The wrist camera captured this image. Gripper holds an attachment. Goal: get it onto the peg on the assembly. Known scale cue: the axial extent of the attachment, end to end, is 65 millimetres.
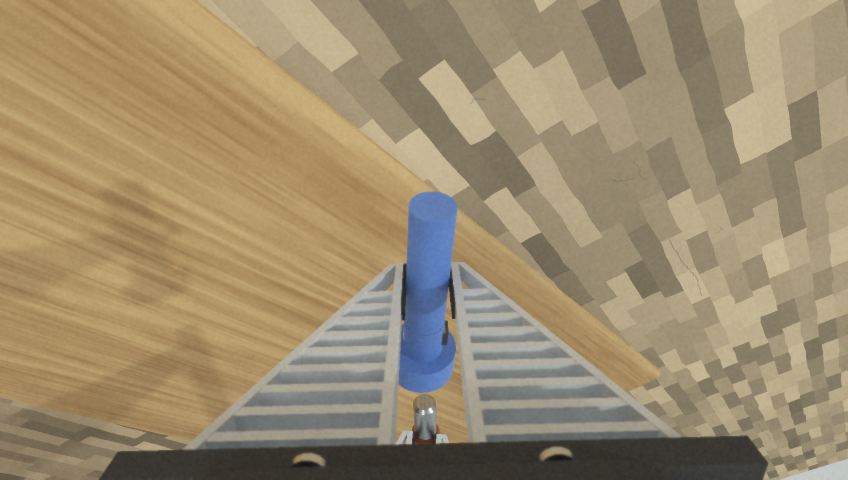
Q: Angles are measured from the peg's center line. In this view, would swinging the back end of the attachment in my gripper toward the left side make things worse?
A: No
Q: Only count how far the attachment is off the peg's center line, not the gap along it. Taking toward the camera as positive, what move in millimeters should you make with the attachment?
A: -4.1 mm
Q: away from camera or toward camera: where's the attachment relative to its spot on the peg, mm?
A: toward camera, 4.1 mm
